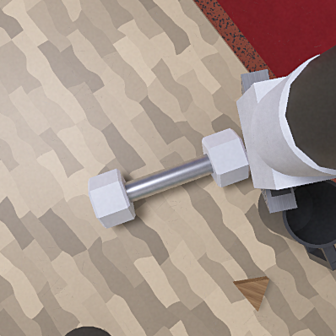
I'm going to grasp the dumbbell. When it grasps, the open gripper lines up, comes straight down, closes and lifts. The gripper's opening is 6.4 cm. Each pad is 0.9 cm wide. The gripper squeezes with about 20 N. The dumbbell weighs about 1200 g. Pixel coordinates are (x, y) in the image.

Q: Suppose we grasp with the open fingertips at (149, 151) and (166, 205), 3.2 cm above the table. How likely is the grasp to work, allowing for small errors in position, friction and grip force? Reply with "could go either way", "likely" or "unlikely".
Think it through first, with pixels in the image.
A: Way in: clear.
The fingers overlap it by 0.6 cm from their tips.
They meet a corner or a slope.
That's too steep for friction to hold.
Answer: unlikely
